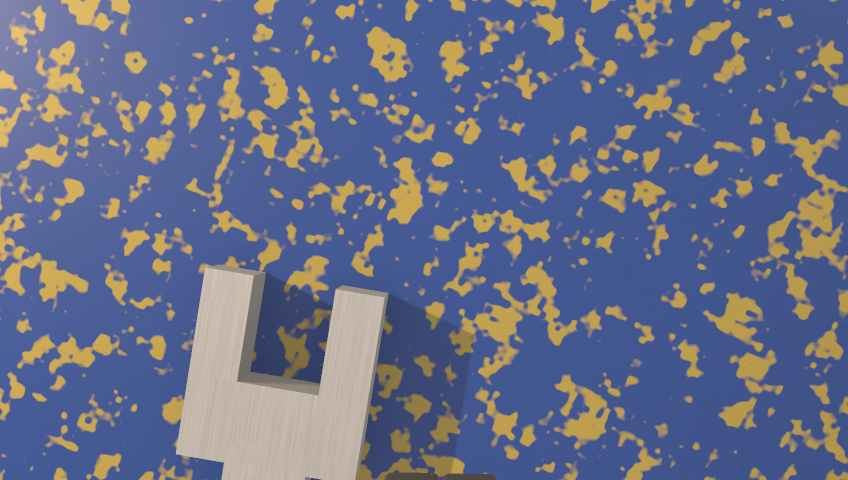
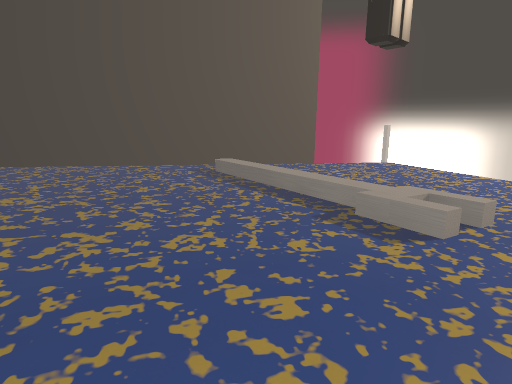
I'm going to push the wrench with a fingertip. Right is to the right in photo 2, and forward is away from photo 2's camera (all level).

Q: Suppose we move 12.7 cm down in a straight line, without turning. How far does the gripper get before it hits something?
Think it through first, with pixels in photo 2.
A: Path of the gripper's tip: [387, 45] to [365, 292]
Height above the table: 9.2 cm to -3.5 cm
After 9.3 cm, a finger hits the table at [370, 237].
Answer: About 9.3 cm
